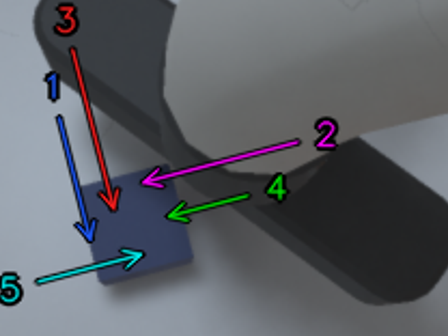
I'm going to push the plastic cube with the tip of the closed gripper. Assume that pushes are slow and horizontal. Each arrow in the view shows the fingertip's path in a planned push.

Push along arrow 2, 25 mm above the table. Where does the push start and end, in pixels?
From [297, 142] to [143, 182]

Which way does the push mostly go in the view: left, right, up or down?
left

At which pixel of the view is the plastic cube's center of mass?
[135, 226]

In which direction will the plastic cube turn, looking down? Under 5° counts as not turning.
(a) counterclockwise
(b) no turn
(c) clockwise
a
